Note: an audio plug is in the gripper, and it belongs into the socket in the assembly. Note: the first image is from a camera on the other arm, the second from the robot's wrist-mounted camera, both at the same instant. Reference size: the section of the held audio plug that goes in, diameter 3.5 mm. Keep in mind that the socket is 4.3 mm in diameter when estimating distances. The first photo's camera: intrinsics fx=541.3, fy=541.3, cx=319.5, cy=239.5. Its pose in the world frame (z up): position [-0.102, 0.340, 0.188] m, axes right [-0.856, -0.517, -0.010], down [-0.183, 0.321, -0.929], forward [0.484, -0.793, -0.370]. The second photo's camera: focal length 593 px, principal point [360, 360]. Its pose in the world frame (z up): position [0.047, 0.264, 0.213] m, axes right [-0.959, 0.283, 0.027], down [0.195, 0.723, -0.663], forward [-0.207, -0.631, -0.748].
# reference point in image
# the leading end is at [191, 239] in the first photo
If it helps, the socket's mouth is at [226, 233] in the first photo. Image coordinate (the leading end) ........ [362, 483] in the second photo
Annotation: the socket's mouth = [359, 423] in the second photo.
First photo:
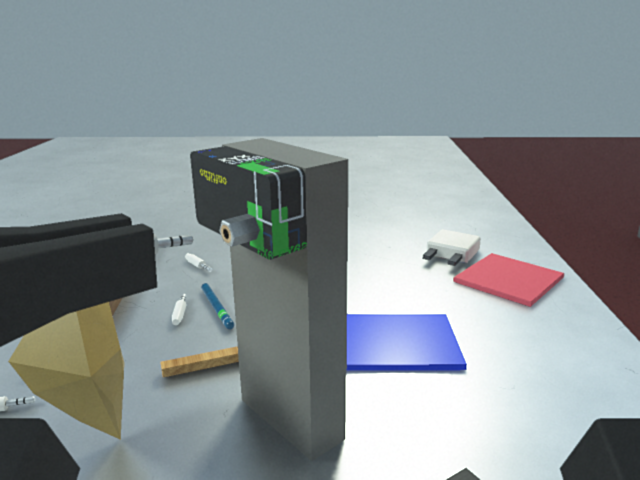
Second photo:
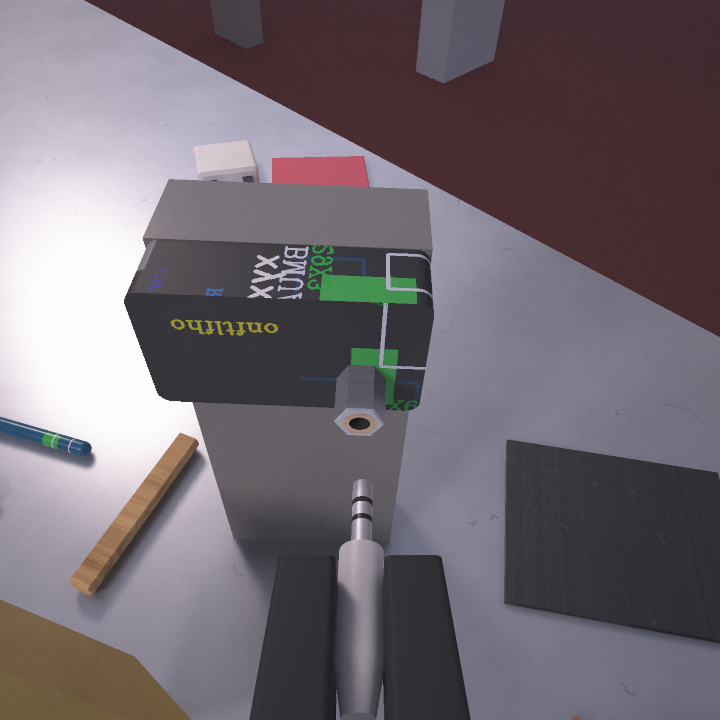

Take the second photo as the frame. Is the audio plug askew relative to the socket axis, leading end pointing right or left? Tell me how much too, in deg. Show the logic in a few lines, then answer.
Leading end at [362, 483]
30 mm back along its center line: [359, 652]
If it were straight, that would be at [357, 663]
The difference has a component of 1.9 px right
At about 6.9 px/mm, that's 1.9 / 6.9 = 0.3 mm
Its rear end leans asin(0.3 / 30) = 1° that way, so its leading end points left
So: left, 1°
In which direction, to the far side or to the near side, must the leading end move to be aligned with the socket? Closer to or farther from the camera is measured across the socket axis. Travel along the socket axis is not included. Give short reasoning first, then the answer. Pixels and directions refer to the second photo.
The second photo: leading end at [362, 483], socket at [359, 423]
The first photo: leading end at [191, 239], socket at [226, 233]
Let g be the gap along the axis, d the offset away from the second photo's camera, and s the offset to the right in the second photo
s ≈ 1.0 mm
In the second photo it looks 10.6 mm out along the axis: 0.81 g + 0.58 d = 10.6
In the first photo it looks -1.4 mm across the axis (down is positive): 0.92 d + 0.39 s = -1.4
Solving: g = 14.5 mm, d = -1.9 mm
So: far side
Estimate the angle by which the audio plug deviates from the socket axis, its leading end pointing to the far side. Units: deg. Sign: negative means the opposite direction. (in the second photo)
8
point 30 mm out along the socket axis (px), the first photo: [149, 255]
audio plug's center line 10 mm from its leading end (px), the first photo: [165, 242]
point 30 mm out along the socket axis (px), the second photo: [353, 571]
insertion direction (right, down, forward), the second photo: [0.03, -0.75, 0.66]
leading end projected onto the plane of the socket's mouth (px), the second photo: [364, 418]
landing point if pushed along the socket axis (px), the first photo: [227, 229]
